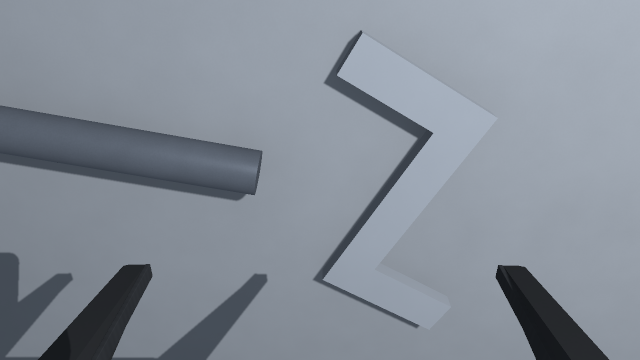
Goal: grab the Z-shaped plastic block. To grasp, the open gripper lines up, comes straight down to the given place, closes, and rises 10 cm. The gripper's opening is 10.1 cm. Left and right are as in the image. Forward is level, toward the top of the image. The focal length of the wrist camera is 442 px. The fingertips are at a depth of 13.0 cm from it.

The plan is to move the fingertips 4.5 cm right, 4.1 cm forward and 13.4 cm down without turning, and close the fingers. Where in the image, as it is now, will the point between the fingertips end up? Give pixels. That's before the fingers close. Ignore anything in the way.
(410, 42)

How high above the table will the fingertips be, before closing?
0.2 cm

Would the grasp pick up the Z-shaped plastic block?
No.

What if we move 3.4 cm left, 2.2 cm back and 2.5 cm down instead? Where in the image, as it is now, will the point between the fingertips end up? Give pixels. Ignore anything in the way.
(230, 273)

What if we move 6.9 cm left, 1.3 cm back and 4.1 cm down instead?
(147, 229)
